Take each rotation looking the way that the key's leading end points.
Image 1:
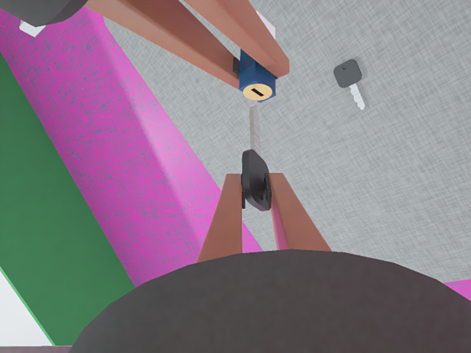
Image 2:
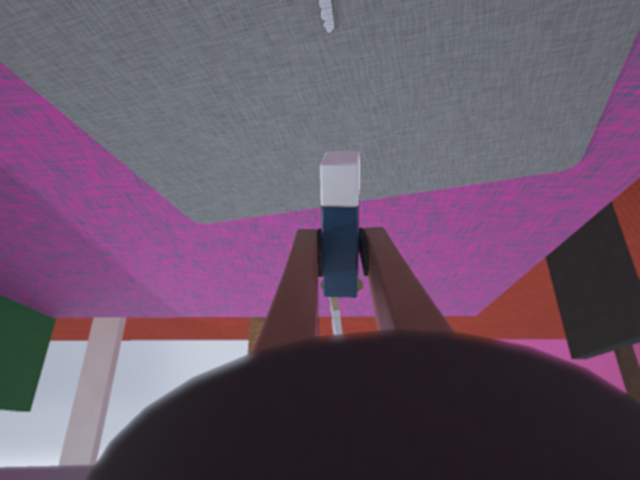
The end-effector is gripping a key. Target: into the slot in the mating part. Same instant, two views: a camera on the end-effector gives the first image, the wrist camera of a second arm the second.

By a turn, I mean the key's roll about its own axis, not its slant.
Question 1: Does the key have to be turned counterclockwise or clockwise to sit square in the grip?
clockwise

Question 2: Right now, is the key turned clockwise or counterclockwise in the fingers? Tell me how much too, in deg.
26 degrees counterclockwise
